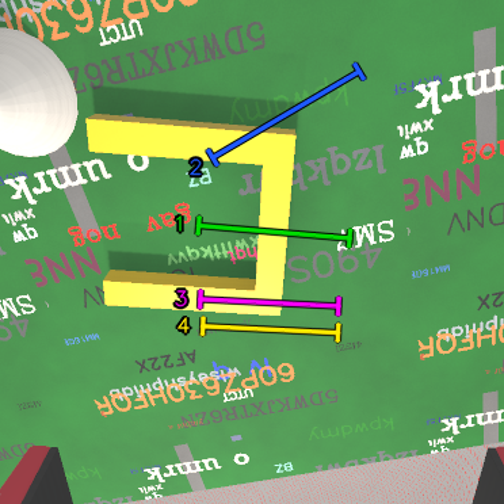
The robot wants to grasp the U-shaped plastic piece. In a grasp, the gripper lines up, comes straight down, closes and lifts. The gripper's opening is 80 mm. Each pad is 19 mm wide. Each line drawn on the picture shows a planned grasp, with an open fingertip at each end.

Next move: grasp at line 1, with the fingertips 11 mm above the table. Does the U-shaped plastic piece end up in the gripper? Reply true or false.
true
